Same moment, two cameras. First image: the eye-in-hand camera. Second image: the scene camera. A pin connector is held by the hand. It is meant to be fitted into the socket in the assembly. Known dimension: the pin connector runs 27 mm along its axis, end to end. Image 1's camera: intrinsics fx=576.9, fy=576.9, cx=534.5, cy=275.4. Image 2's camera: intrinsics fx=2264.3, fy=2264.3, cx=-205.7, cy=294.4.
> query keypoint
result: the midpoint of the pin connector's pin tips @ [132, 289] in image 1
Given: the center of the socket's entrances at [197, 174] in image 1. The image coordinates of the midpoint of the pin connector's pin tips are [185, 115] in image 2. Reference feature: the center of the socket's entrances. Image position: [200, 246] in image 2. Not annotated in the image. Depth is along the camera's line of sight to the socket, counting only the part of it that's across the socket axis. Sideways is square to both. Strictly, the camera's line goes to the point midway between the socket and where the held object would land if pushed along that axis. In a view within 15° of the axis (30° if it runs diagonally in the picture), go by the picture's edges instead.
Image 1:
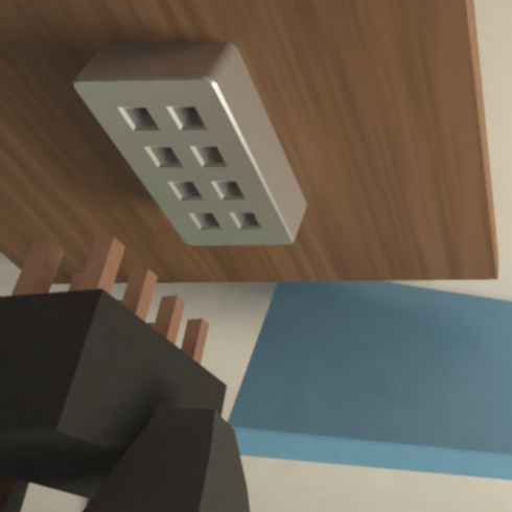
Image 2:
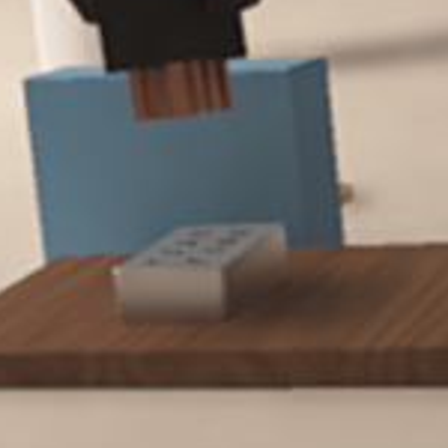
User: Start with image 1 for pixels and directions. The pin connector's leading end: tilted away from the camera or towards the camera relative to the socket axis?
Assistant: towards

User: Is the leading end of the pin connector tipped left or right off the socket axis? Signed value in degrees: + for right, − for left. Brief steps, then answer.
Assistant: Leading end at [132, 289]
20 mm back along its center line: [94, 417]
If it were straight, that would be at [65, 410]
The difference has a component of 30.4 px right
At about 8.99 px/mm, that's 30.4 / 8.99 = 3.4 mm
Its rear end leans asin(3.4 / 20) = 10° that way, so its leading end points left
Final answer: -10
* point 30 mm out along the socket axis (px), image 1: [122, 308]
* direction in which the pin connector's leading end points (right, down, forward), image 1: [-0.10, -0.85, 0.51]
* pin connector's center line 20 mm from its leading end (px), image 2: [170, 14]
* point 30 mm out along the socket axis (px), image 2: [183, 97]
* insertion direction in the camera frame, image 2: [0.14, 0.97, 0.20]
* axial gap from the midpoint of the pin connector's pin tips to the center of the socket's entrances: 26.4 mm
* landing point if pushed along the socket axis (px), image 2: [200, 246]
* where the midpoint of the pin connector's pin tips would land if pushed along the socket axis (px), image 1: [196, 174]

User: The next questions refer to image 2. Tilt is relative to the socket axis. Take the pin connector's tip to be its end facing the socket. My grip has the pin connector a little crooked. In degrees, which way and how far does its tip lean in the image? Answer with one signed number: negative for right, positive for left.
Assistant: -2°

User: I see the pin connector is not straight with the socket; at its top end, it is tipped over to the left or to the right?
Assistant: It is tipped to the left.
